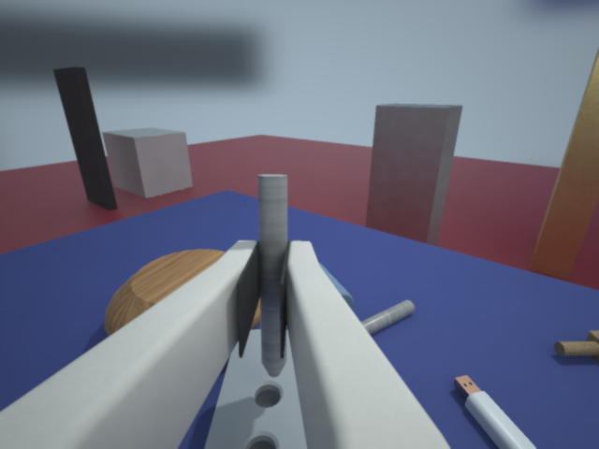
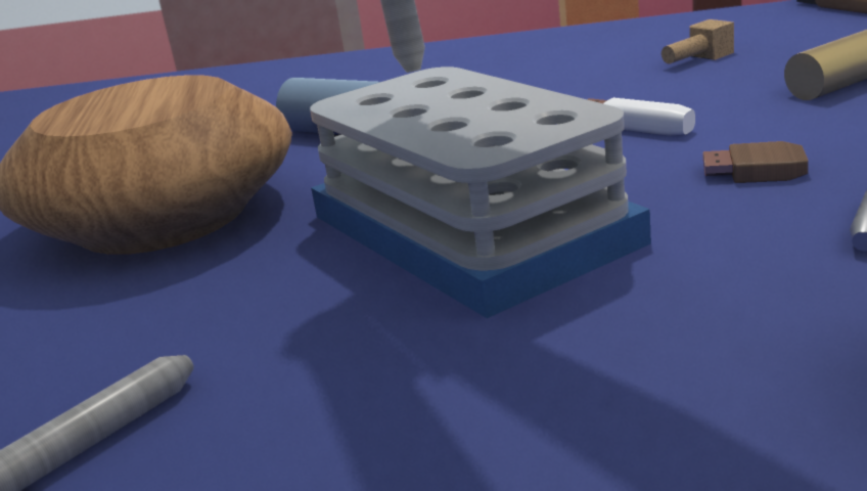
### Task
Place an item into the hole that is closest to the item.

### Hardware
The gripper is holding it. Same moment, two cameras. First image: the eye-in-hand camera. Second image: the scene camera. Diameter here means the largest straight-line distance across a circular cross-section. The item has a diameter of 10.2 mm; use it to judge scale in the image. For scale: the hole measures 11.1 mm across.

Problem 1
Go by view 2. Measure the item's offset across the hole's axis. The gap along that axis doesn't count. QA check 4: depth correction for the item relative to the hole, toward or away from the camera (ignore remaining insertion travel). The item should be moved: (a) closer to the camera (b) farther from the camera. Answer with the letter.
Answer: a
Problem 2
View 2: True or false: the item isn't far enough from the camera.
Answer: False
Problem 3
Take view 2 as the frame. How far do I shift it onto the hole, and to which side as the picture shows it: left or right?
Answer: 3 mm to the left
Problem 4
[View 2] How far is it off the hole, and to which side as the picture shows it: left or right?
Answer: 3 mm to the right
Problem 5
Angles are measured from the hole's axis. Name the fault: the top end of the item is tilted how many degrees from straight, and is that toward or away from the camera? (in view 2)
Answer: 9 degrees away from the camera
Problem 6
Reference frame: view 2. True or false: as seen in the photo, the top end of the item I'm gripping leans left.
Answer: True
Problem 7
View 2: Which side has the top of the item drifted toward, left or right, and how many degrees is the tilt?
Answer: Left, 5°
